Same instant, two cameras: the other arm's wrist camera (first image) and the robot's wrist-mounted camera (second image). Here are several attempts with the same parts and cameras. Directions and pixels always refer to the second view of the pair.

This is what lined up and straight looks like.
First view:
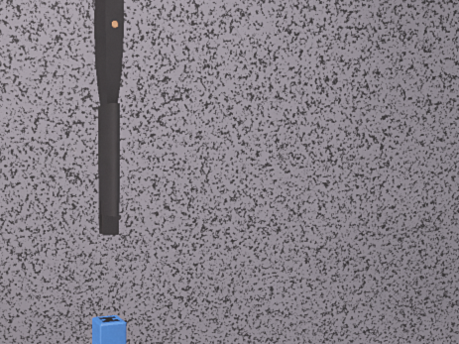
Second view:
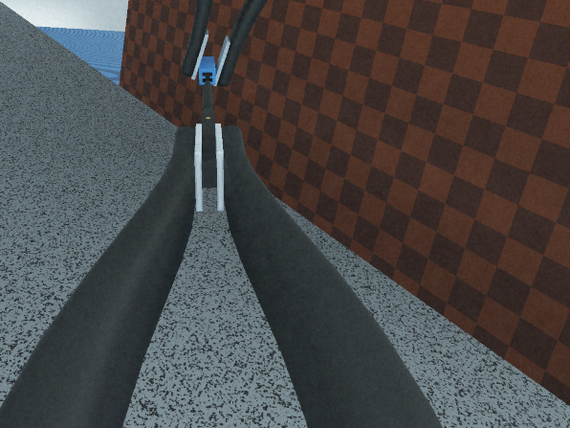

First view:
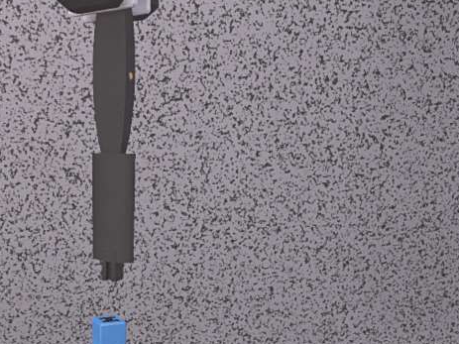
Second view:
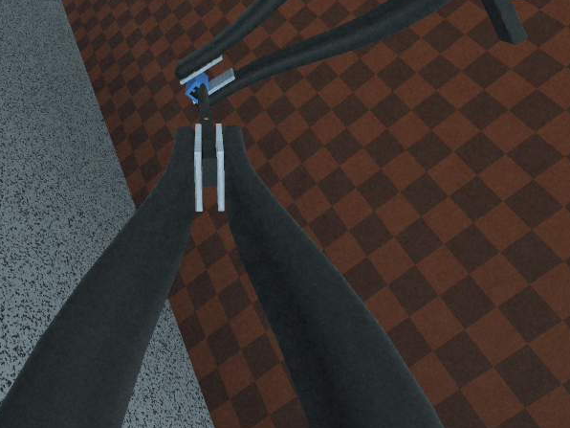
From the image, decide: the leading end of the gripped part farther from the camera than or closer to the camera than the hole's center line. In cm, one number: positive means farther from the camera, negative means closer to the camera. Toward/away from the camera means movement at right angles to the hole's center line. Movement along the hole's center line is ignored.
-0.26
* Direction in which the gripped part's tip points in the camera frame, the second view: [-0.07, -0.27, 0.96]

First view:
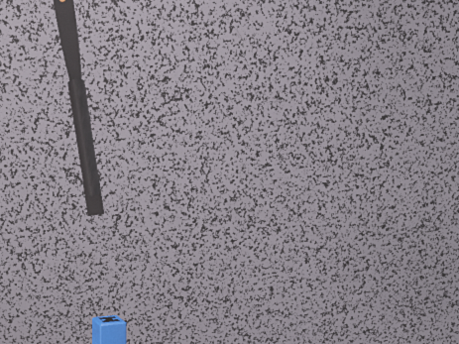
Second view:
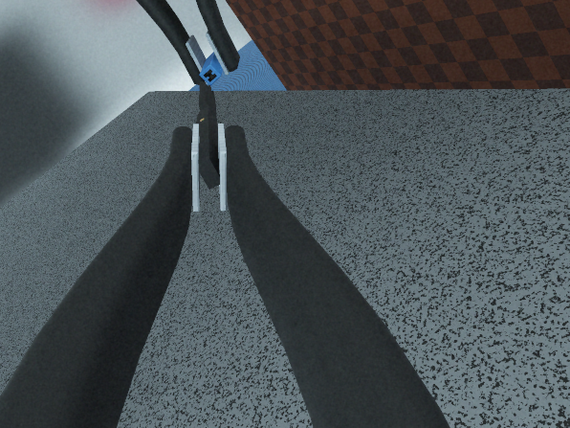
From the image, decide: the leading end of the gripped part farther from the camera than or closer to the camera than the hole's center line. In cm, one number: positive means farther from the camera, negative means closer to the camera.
-0.29
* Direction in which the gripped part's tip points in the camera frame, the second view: [-0.04, -0.30, 0.95]

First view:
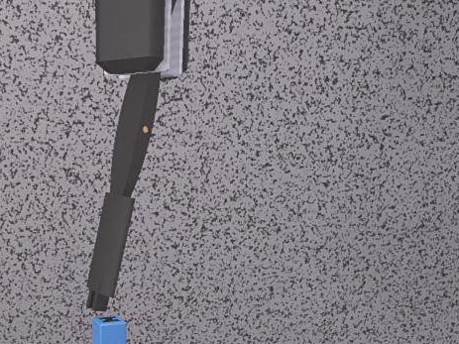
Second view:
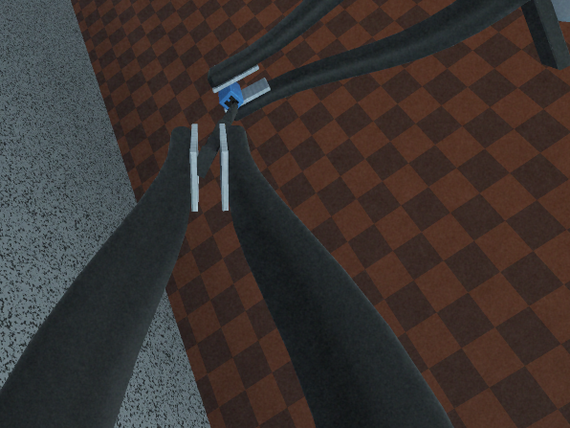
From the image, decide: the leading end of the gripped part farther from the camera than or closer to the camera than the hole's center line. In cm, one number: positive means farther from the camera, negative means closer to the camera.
0.36
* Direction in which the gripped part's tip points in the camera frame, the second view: [0.11, -0.14, 0.98]
